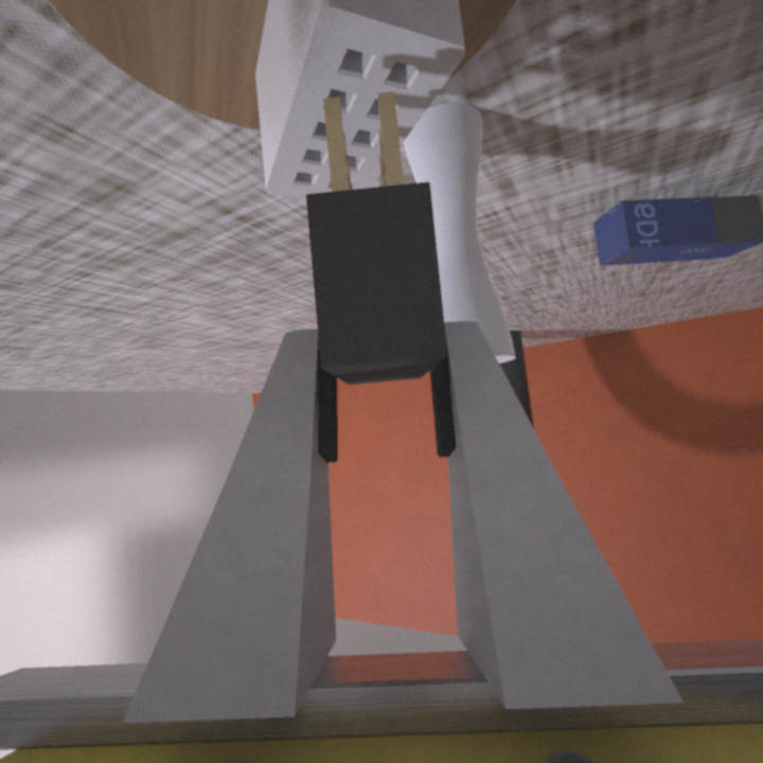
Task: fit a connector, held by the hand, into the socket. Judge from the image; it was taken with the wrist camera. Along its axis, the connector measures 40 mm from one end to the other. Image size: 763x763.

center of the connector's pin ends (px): [364, 162]
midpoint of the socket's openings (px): [346, 135]
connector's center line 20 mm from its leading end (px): [374, 268]
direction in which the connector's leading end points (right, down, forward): [-0.09, -0.99, 0.05]
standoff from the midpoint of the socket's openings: 7.3 mm
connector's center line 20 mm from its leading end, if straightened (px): [375, 267]
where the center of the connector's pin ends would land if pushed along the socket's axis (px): [360, 125]

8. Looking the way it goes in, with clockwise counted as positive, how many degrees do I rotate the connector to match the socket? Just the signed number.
+25

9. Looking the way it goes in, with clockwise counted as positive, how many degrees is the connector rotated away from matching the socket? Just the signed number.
-25

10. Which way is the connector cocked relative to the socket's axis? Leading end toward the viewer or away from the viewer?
toward

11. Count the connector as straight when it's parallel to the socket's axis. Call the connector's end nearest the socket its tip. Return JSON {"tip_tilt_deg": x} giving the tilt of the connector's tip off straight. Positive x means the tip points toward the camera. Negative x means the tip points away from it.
{"tip_tilt_deg": 2}

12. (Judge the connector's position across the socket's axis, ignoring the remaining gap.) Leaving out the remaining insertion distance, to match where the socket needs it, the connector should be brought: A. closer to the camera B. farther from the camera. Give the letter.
B
